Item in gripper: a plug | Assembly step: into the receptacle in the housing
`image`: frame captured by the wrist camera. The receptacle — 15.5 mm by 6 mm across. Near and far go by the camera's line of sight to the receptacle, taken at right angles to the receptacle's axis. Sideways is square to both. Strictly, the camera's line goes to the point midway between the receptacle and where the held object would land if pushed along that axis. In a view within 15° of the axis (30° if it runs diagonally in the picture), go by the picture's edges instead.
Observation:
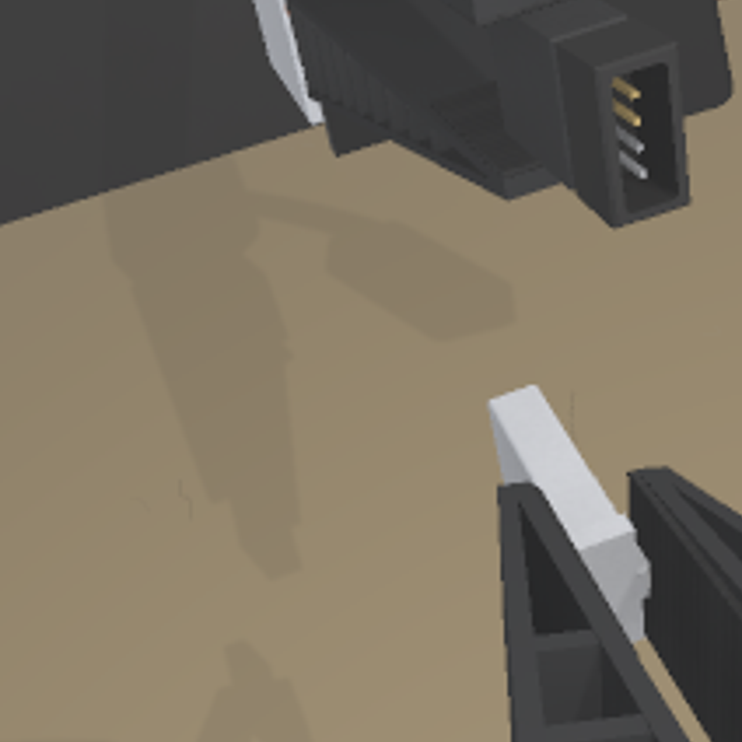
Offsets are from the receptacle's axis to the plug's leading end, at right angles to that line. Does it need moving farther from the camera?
No.
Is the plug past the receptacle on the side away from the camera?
Yes
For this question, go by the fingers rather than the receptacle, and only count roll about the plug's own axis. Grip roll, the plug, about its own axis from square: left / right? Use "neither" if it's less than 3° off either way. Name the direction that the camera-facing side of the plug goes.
left
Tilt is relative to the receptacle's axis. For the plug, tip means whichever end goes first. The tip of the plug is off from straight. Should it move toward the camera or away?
away
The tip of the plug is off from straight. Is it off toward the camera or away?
toward
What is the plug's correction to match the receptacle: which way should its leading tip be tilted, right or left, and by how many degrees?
Left, 4.3 degrees
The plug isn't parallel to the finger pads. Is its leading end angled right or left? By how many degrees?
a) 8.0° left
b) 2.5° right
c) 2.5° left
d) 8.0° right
a
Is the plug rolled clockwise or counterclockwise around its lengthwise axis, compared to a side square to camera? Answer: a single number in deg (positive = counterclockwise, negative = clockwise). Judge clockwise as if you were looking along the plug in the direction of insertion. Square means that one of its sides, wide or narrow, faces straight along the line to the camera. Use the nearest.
-13.1
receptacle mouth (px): (646, 140)
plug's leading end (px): (519, 439)
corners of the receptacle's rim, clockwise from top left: (610, 78), (667, 60), (679, 198), (626, 215)
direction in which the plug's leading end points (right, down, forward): [-0.24, -0.54, 0.80]
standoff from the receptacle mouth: 4.9 mm
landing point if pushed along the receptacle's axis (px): (502, 414)
